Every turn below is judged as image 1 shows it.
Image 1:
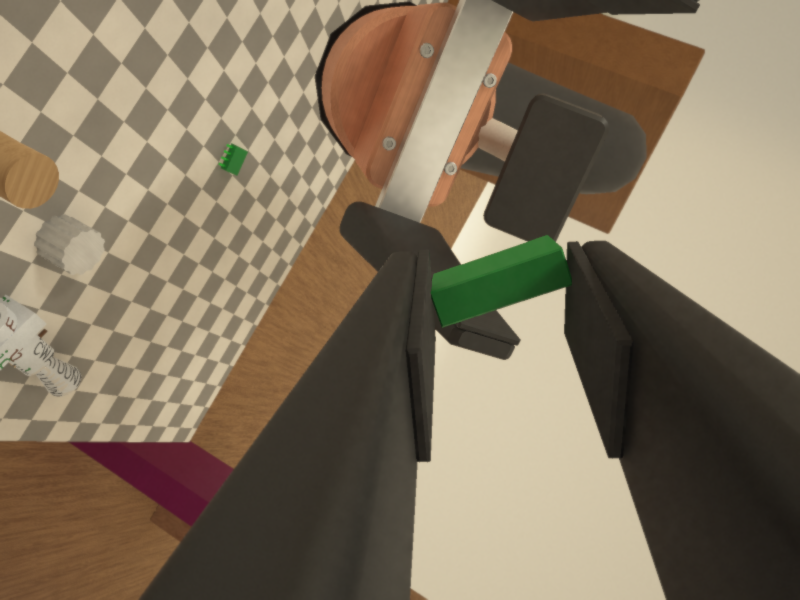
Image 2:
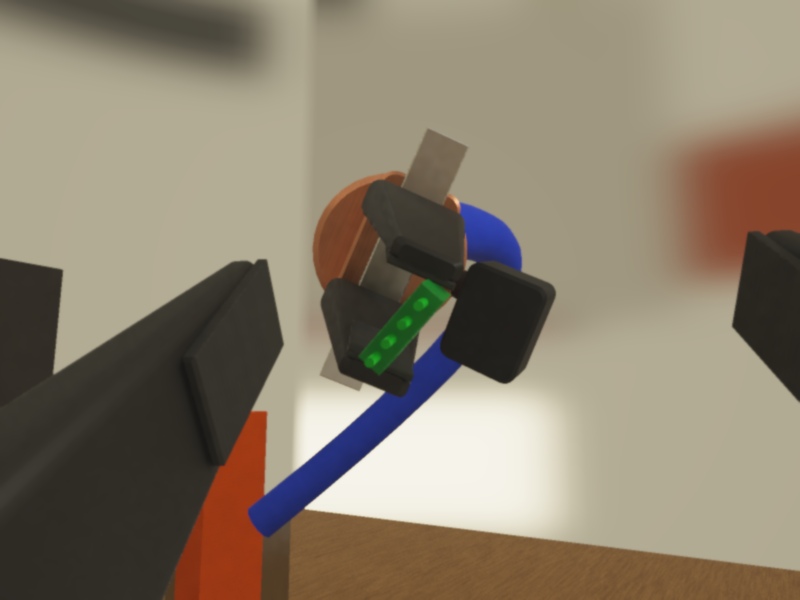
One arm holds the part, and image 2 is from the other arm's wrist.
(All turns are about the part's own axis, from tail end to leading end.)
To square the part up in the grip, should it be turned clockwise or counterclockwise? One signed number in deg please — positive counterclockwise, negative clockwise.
-16
